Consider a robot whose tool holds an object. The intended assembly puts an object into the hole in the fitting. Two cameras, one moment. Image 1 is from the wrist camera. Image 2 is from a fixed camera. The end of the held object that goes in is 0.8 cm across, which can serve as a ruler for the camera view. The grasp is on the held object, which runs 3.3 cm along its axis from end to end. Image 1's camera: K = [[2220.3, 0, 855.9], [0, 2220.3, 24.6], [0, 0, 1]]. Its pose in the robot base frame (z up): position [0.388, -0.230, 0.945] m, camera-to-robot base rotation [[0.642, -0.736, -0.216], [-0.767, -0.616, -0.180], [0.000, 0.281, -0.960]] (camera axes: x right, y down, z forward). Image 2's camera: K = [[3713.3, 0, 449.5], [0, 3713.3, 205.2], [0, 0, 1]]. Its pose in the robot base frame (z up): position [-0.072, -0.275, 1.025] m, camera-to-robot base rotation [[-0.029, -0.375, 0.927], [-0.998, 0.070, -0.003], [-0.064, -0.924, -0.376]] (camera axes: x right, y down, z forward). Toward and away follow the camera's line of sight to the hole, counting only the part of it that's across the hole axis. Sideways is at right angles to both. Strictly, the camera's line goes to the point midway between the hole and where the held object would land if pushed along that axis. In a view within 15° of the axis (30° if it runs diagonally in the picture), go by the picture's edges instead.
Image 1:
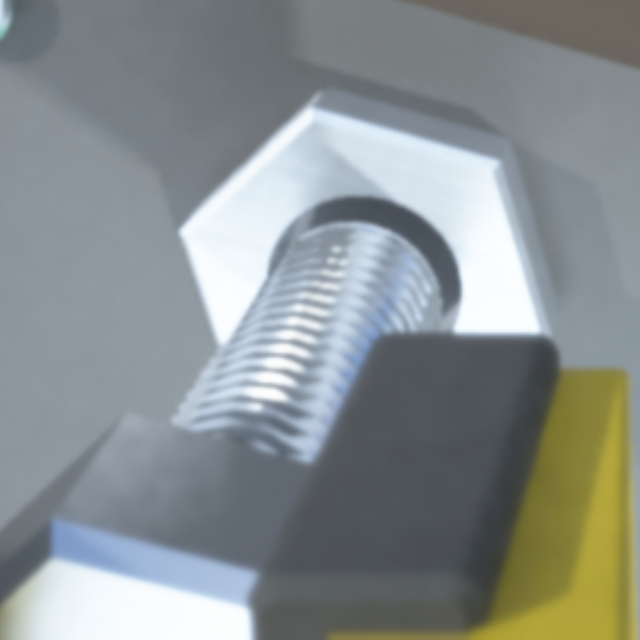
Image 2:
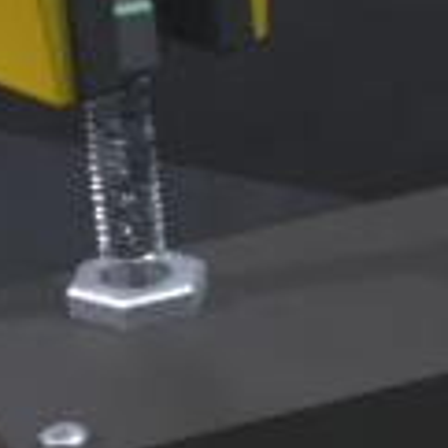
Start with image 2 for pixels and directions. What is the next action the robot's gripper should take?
It's lined up and straight, so push it straight in.
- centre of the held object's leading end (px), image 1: [355, 301]
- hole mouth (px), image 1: [364, 287]
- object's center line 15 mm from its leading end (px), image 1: [270, 458]
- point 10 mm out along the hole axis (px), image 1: [313, 382]
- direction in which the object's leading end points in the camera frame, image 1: [0.00, -0.28, 0.96]
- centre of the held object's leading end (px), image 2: [133, 252]
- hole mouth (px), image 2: [136, 274]
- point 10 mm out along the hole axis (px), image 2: [128, 197]
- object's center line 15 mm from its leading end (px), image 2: [120, 137]
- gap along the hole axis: 3 mm
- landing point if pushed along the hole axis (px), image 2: [135, 272]
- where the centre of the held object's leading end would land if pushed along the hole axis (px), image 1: [368, 278]

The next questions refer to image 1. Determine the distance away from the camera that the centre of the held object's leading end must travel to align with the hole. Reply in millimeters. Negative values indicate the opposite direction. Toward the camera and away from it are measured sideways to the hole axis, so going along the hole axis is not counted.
1

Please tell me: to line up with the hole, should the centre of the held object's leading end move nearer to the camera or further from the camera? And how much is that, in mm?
1 mm further
